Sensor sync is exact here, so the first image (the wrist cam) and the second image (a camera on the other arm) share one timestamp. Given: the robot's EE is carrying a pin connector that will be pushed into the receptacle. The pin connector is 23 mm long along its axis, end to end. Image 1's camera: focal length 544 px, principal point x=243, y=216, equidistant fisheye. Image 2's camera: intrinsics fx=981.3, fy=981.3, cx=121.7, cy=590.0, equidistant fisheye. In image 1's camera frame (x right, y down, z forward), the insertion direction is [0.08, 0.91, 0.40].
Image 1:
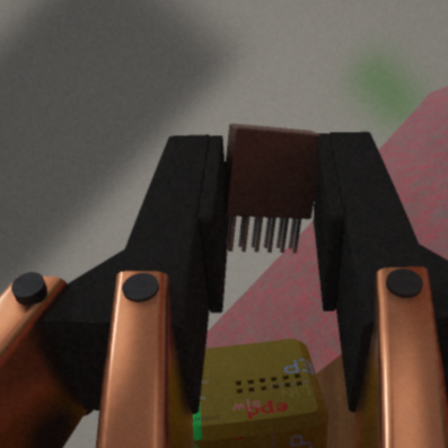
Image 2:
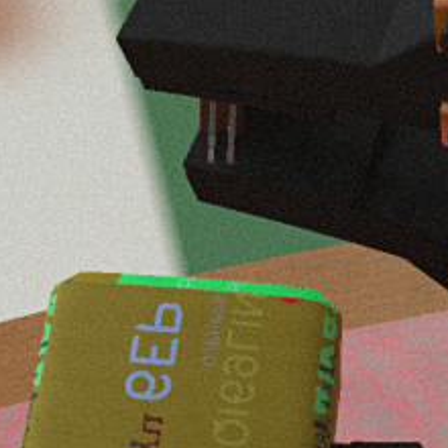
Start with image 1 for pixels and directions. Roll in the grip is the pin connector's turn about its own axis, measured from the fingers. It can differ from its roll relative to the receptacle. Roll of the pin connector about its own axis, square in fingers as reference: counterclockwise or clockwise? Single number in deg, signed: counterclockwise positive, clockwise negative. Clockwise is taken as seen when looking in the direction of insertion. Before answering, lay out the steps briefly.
Across its tip, its midline runs from x=227, y=248 to x=294, y=250
Square in the fingers, that would run from x=226, y=245 to x=295, y=253
So it's rolled about 16° counterclockwise
So: +16
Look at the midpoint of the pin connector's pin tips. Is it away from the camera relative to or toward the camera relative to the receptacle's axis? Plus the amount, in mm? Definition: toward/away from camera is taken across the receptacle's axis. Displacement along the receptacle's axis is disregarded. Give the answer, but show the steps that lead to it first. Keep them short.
Image 1: tip at x=261, y=249, receptacle at x=269, y=383
Image 2: tip at x=222, y=127, receptacle at x=232, y=339
Let g be the gap along the axis, d the offset away from image 1's camera, and s the offset to the right in image 1
s ≈ 0.2 mm
In image 1 it looks 25.5 mm out along the axis: 0.75 g + 0.66 d = 25.5
In image 2 it looks -4.9 mm across the axis (right is positive): -0.97 d + 0.24 s = -4.9
Solving: g = 29.5 mm, d = 5.1 mm
So: Away, 5.1 mm
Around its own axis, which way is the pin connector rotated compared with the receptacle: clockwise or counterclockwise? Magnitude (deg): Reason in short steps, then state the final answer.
Across its tip, its midline runs from x=227, y=248 to x=294, y=250
Matched to the receptacle, that would run from x=226, y=246 to x=295, y=251
So it's rolled about 8° counterclockwise
So: Counterclockwise, 8°
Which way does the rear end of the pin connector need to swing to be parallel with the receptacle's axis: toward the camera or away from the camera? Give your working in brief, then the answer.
If it were straight, the pin connector would be seen about 63° from end-on
It's seen about 71° from end-on
Its rear end leans 71 - 63 = 8° away from the camera, so its tip points toward the camera
So: Toward
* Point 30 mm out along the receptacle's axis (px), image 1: x=260, y=260
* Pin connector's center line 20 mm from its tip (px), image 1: x=274, y=146
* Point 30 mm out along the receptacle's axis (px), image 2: x=261, y=124
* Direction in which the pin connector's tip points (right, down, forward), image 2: [-0.08, 0.95, -0.31]
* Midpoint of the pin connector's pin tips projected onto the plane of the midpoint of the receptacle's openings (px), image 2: x=189, y=337
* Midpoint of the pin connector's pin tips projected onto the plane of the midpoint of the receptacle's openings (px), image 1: x=269, y=368
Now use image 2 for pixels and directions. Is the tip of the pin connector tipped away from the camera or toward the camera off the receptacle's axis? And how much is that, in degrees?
Toward, 12°
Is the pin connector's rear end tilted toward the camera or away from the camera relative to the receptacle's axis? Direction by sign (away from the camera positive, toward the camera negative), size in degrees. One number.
+12
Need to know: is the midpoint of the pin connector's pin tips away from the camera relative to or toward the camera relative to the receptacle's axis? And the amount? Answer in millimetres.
Away, 1.6 mm
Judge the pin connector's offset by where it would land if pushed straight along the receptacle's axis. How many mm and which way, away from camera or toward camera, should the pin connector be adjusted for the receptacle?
1.6 mm toward the camera.
